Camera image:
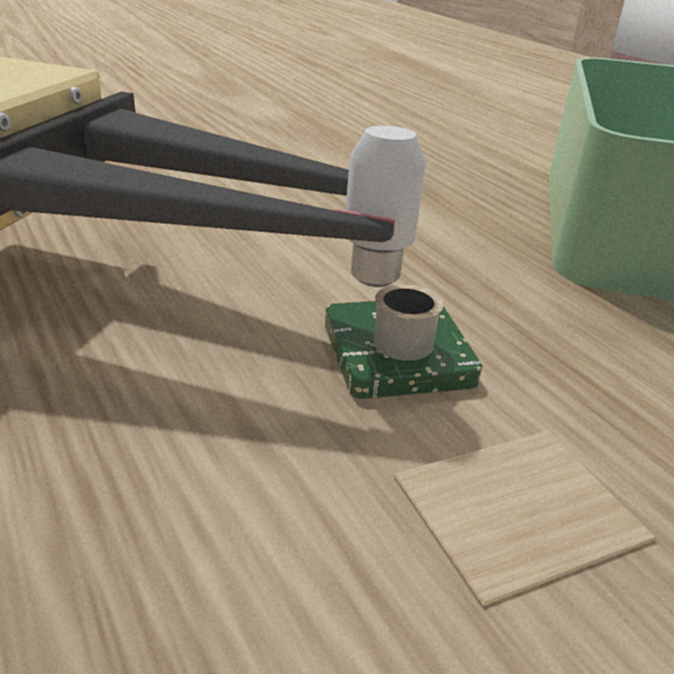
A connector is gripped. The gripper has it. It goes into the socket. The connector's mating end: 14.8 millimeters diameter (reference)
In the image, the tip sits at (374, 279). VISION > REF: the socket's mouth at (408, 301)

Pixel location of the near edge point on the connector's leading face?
(373, 287)
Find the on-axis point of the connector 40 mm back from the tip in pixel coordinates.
(389, 144)
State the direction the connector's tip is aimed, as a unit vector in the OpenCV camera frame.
[-0.07, 0.85, 0.52]
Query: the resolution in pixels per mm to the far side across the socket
1.7
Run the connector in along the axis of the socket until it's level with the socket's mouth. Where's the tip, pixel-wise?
(373, 293)
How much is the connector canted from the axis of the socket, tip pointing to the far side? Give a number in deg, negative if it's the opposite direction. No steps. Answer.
-2
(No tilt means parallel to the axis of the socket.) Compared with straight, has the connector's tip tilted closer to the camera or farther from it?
Closer to the camera.
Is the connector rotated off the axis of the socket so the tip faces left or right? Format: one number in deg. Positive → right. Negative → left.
0
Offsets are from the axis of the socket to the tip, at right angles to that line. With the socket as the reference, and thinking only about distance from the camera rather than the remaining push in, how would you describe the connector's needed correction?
Closer to the camera
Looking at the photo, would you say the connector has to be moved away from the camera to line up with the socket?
No
